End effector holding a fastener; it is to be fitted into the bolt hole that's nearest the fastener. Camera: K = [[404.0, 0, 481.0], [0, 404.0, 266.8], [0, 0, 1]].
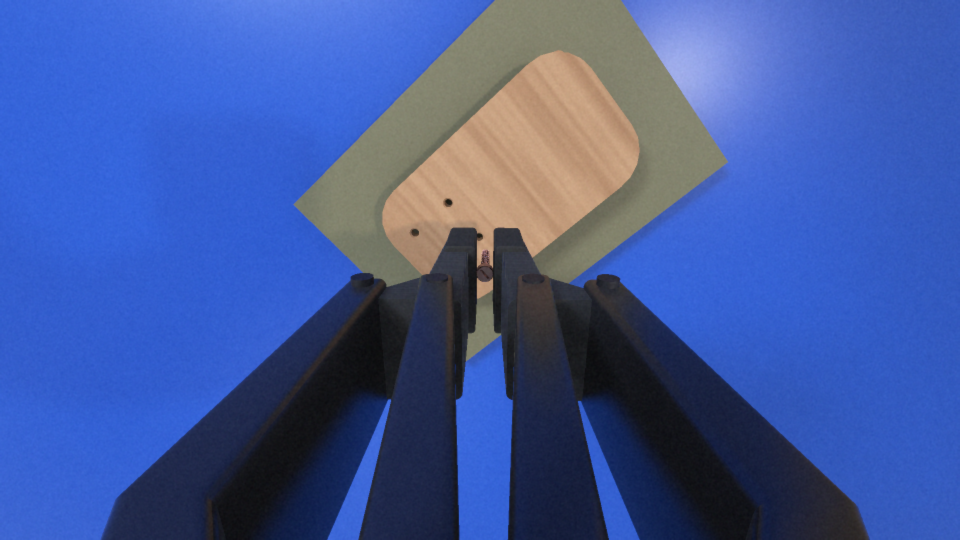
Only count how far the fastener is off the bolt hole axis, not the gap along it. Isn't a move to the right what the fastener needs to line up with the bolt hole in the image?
No
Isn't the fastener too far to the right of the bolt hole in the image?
Yes
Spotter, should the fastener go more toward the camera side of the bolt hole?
Yes
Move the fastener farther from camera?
No
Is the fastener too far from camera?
Yes
